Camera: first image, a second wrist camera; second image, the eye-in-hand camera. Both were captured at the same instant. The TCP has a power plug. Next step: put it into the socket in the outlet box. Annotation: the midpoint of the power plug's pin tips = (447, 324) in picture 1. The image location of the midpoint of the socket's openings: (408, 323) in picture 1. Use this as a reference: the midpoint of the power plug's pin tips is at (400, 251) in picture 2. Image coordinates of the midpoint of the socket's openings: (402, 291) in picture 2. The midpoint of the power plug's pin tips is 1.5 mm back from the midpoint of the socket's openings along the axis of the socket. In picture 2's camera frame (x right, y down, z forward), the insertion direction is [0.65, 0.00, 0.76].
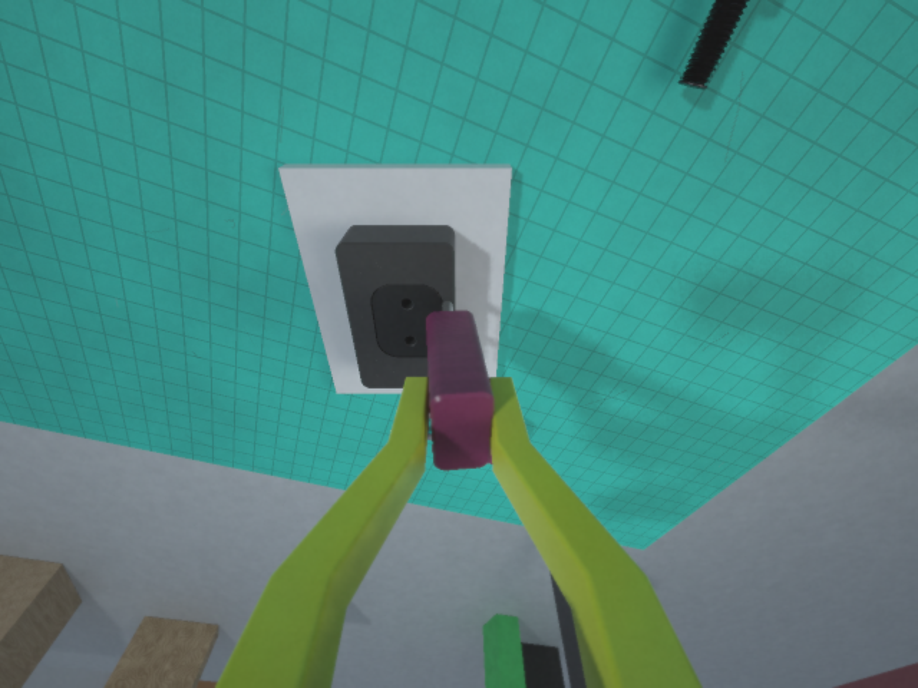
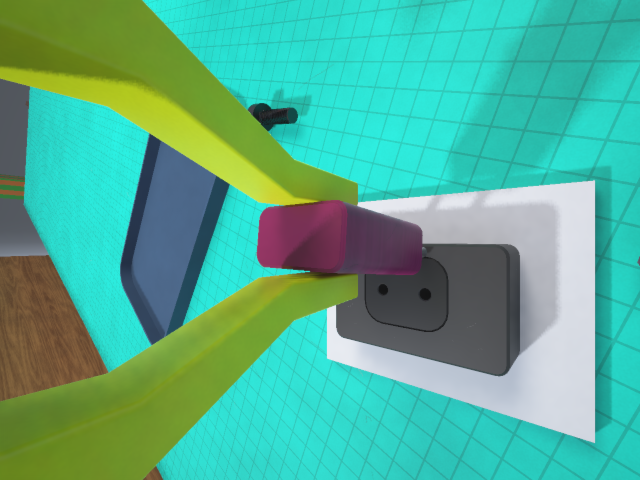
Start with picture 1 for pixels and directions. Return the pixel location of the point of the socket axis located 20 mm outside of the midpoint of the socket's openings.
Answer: (403, 351)
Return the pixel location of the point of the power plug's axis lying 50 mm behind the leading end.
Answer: (458, 407)
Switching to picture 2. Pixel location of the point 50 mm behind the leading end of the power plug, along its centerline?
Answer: (323, 240)
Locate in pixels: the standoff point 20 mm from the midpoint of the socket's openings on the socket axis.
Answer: (378, 298)
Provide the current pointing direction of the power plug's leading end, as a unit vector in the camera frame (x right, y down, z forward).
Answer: [0.65, 0.09, 0.75]
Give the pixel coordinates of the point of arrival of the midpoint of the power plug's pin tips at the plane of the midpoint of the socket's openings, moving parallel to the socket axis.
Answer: (401, 251)
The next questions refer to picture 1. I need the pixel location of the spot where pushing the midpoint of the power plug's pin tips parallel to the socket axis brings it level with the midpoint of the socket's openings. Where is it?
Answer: (447, 322)
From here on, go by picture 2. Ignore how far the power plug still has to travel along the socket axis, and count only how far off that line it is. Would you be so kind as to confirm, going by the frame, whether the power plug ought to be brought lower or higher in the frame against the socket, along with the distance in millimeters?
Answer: Lower, 16.6 mm
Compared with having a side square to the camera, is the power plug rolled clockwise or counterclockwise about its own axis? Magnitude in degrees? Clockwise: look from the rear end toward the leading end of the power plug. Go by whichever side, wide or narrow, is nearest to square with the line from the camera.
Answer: Counterclockwise, 6°
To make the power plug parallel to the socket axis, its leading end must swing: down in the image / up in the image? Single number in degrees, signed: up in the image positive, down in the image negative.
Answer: 5
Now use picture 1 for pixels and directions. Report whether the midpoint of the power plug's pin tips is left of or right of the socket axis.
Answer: Right
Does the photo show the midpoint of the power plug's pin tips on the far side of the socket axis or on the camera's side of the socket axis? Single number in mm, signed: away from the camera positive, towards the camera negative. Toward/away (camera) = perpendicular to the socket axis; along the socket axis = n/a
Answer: -3.0
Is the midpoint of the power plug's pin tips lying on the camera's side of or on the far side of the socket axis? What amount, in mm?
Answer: Camera's side, 3.0 mm
